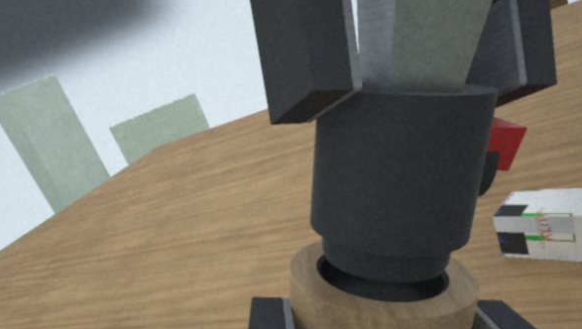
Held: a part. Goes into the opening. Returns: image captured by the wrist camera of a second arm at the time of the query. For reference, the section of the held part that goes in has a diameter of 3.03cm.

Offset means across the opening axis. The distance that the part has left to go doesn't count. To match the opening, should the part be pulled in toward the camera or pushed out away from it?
Pushed out
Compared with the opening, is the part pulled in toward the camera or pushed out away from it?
Pulled in
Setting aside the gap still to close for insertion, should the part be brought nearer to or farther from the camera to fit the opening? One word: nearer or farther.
farther
